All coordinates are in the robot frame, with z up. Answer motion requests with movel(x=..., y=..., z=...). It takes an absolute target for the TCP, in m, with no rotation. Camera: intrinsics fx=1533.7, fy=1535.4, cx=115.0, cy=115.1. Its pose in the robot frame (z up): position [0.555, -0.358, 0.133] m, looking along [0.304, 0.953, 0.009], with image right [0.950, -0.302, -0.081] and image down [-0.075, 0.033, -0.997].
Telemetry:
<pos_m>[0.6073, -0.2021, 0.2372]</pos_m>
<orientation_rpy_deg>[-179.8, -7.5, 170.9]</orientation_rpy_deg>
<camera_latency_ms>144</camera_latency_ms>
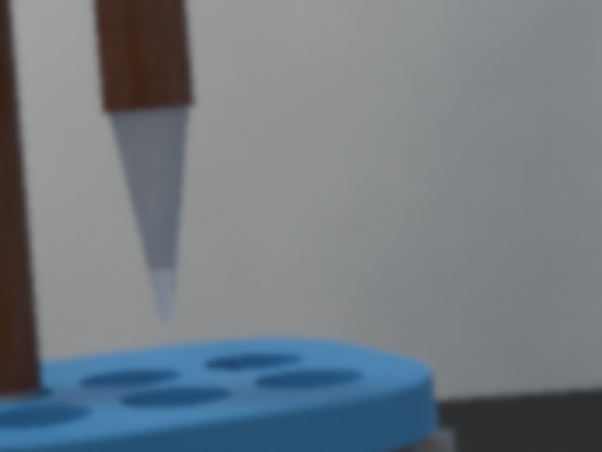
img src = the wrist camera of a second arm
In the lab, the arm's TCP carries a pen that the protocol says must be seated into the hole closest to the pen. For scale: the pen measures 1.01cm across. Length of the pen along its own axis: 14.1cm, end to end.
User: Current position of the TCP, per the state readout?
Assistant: [0.6073, -0.2021, 0.2372]
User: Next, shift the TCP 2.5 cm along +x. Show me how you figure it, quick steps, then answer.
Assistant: Now at [0.6073, -0.2021, 0.2372]
Move by [0.0250, 0.0000, 0.0000]
x: 0.6073 + 0.0250 = 0.6323
y: -0.2021 + 0.0000 = -0.2021
z: 0.2372 + 0.0000 = 0.2372
Answer: movel(x=0.6323, y=-0.2021, z=0.2372)
